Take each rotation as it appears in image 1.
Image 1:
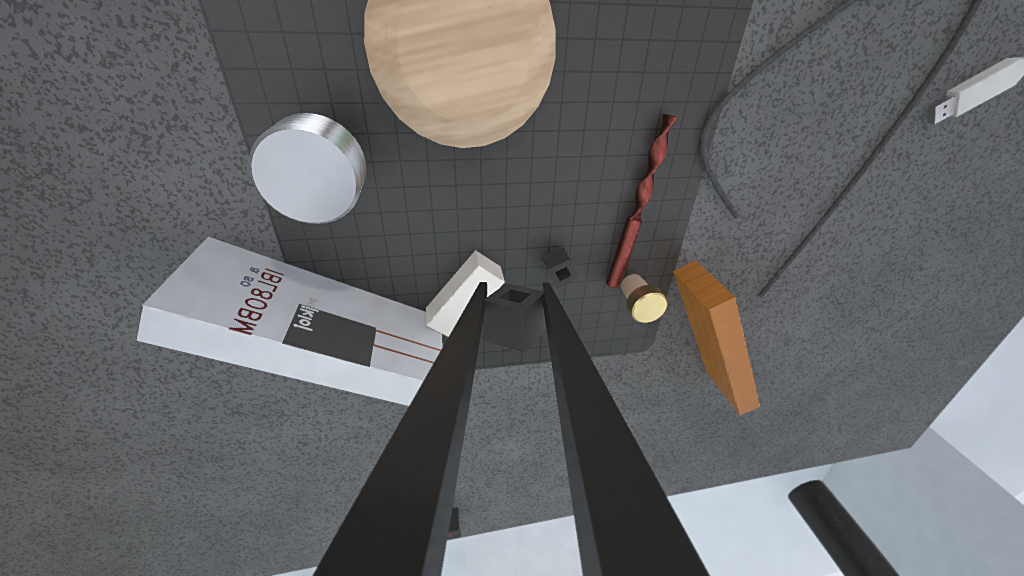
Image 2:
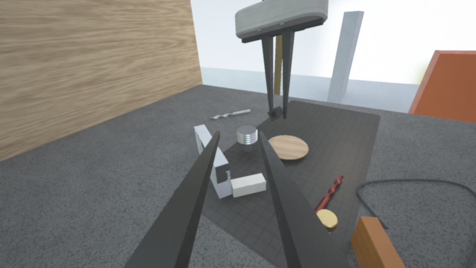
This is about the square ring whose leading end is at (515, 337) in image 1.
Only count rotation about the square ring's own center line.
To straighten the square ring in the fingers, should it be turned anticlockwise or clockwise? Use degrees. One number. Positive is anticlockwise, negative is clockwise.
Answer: 29
